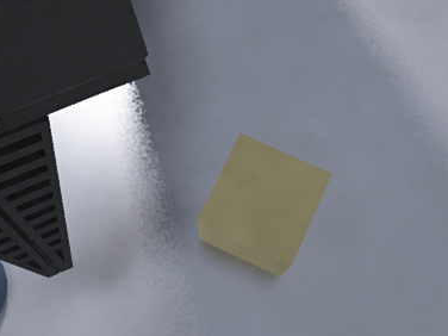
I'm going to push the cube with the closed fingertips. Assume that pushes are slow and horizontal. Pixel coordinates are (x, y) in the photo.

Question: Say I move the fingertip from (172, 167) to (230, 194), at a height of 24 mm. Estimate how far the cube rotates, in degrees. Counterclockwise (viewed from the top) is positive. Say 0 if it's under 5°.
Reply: 0
